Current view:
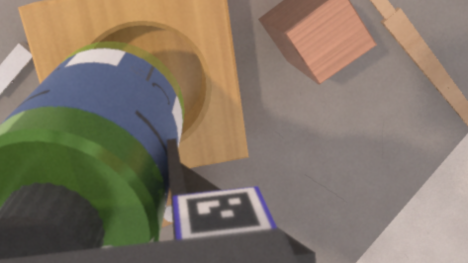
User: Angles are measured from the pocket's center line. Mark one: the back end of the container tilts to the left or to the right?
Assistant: left

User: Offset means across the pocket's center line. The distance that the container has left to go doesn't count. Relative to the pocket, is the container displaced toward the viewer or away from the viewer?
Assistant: Away from the viewer

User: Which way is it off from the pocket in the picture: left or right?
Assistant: Left

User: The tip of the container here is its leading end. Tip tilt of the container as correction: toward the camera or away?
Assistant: As correction, the tip should be tilted 9° away from the camera.

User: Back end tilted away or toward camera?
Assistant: away

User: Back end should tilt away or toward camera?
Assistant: toward
